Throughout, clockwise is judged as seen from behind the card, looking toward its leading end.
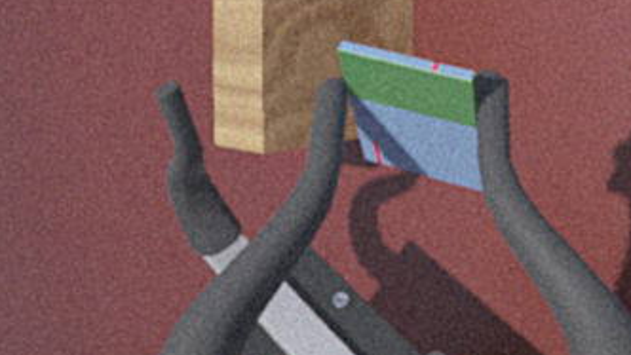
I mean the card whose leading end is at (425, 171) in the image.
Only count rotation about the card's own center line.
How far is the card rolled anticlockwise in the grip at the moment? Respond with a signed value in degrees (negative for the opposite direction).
-19.8
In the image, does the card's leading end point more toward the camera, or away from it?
Away
